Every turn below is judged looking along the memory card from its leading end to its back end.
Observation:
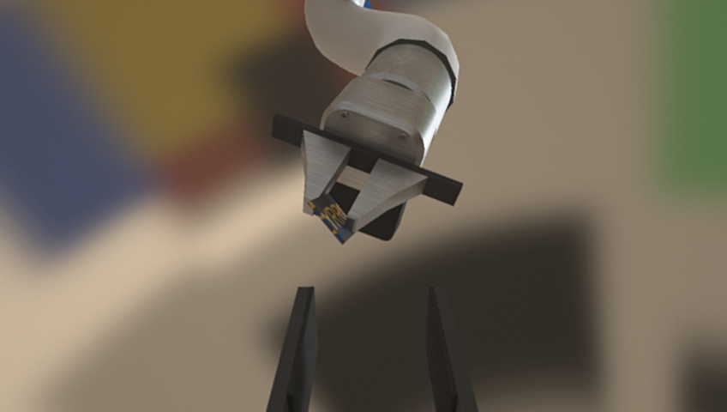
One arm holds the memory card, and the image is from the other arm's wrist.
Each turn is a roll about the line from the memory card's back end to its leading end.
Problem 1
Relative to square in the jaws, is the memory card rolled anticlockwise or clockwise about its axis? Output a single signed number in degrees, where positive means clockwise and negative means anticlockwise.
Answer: +29
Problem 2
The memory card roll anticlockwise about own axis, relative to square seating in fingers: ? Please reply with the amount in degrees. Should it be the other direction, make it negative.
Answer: -29
